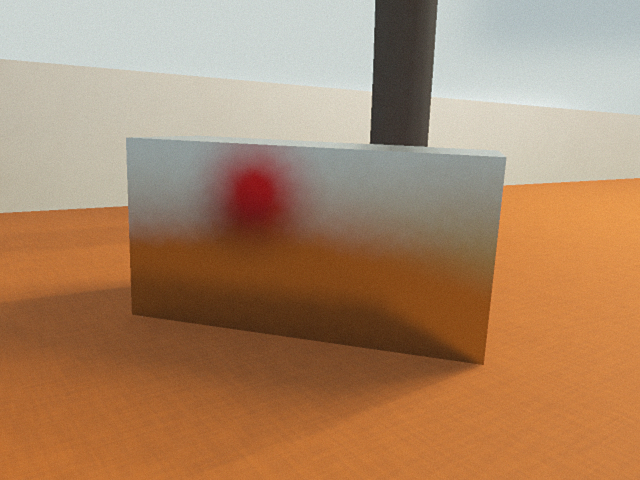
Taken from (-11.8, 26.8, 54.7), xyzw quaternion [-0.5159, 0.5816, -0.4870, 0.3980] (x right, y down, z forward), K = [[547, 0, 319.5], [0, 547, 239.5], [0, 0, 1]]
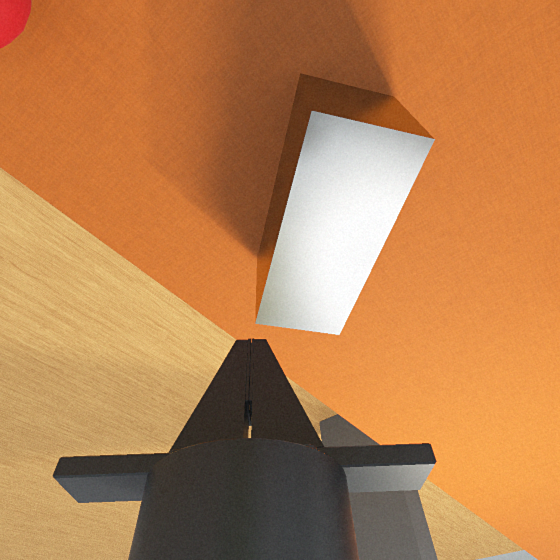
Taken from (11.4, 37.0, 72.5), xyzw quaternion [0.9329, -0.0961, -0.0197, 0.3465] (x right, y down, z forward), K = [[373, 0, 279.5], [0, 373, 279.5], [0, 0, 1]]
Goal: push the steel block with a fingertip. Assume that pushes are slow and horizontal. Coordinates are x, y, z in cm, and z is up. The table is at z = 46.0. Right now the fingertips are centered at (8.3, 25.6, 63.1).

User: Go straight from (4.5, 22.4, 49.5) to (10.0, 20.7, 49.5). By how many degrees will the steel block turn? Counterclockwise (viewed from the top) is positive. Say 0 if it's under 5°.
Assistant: 26
